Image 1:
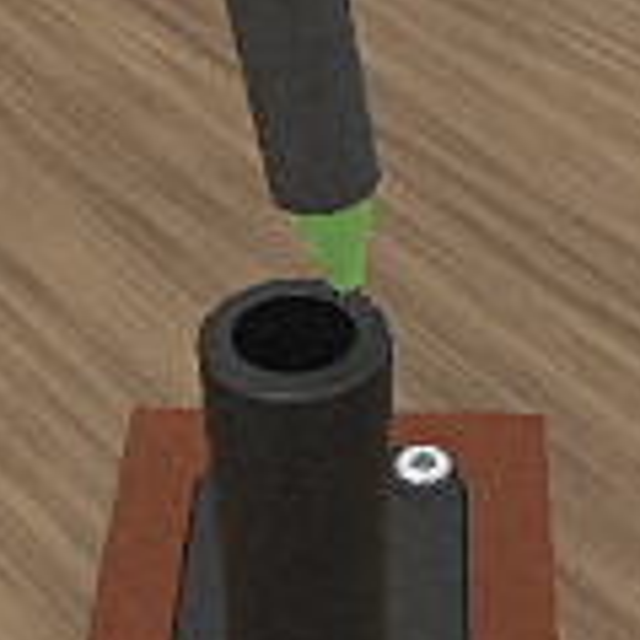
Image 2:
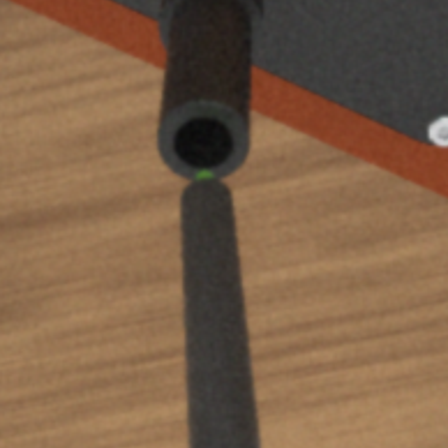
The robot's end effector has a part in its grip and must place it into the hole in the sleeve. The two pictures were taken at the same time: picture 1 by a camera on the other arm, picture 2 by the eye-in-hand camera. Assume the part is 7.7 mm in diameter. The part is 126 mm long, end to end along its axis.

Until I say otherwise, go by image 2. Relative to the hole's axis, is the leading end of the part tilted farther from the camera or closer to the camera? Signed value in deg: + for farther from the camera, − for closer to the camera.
8
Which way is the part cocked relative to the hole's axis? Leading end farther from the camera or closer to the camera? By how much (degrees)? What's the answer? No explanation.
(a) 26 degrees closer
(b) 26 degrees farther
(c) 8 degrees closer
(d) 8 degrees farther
d
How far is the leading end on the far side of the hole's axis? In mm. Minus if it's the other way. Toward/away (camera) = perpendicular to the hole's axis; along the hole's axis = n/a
4.7
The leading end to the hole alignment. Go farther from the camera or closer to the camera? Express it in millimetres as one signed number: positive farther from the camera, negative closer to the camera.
-4.7
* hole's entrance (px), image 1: (293, 333)
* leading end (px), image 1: (352, 313)
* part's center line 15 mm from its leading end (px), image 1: (315, 135)
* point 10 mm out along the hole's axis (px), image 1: (288, 216)
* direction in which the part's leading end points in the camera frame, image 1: [0.19, 0.68, 0.70]
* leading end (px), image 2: (204, 171)
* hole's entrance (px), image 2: (203, 143)
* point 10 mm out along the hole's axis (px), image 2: (201, 178)
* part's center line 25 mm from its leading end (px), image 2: (209, 242)
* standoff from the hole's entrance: 0.2 mm
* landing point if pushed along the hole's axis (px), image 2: (204, 170)
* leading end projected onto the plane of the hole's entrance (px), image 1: (352, 315)
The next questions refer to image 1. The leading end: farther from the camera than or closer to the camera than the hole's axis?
farther
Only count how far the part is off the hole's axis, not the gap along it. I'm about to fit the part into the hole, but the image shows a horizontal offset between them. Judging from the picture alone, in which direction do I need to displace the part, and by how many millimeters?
Left, 4.3 mm.
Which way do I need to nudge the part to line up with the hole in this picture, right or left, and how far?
Left, 4.3 mm
